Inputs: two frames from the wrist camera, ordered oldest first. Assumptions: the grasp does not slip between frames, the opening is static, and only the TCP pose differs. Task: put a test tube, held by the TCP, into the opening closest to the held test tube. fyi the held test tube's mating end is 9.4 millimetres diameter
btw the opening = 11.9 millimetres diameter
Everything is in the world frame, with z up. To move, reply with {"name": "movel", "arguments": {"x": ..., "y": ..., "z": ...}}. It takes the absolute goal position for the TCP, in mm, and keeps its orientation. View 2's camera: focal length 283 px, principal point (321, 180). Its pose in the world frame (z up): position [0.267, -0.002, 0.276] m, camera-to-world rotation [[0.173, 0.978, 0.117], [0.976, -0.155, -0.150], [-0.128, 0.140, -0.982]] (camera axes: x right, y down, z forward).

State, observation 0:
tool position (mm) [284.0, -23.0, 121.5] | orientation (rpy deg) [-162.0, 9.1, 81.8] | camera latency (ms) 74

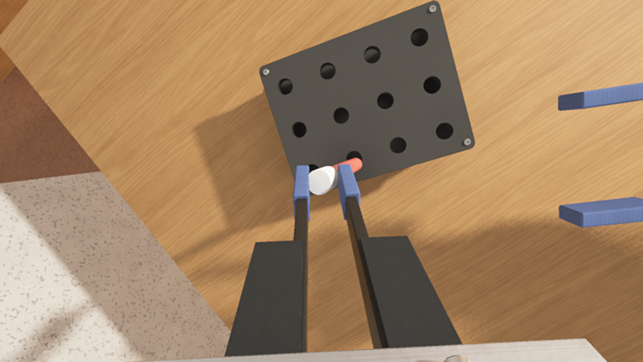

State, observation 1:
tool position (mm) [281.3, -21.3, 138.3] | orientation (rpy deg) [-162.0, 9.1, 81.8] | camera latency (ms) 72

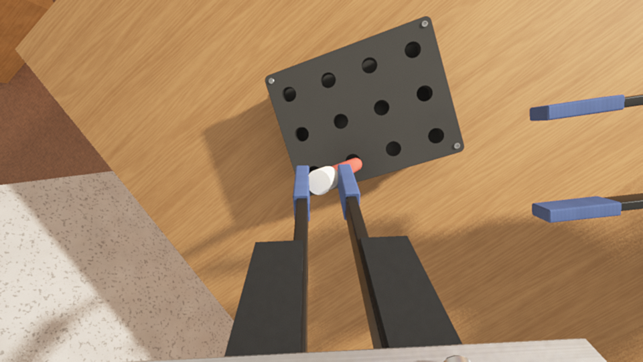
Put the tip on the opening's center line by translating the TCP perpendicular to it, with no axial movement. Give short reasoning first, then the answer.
Now at [281.3, -21.3, 138.3]
Move by [-1.1, -2.4, 0.0]
x: 281.3 - 1.1 = 280.2
y: -21.3 - 2.4 = -23.7
z: 138.3 + 0.0 = 138.3
Answer: {"name": "movel", "arguments": {"x": 280.2, "y": -23.7, "z": 138.3}}
